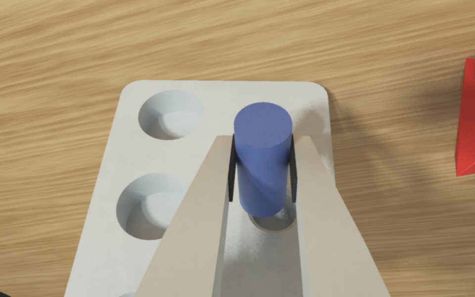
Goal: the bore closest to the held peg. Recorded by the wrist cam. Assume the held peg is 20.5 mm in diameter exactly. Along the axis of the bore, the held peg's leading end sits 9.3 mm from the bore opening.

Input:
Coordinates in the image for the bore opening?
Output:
[274, 208]

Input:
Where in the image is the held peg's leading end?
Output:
[262, 196]

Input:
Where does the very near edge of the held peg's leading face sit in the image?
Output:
[261, 217]

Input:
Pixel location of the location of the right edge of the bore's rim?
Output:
[297, 209]

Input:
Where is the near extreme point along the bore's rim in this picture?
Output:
[273, 229]

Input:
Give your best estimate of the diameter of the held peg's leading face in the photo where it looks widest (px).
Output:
47 px

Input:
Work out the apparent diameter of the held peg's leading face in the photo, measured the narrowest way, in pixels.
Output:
40 px

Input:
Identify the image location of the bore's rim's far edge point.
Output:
[274, 188]

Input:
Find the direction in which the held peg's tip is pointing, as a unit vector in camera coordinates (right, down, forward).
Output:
[0.04, 0.59, 0.81]

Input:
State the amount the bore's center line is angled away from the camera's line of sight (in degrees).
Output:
29 deg

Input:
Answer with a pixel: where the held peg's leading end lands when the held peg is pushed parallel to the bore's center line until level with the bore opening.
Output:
[262, 207]

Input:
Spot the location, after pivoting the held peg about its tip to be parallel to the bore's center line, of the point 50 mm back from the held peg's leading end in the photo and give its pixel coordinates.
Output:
[262, 124]

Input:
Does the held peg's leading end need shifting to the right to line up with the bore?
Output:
yes

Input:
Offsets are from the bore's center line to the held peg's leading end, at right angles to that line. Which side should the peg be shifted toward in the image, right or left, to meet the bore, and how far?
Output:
Right, 5.4 mm

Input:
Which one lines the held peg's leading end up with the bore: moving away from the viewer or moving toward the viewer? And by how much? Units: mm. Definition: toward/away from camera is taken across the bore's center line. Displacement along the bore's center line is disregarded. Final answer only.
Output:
toward, 0.2 mm

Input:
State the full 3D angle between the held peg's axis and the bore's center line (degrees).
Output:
0 deg
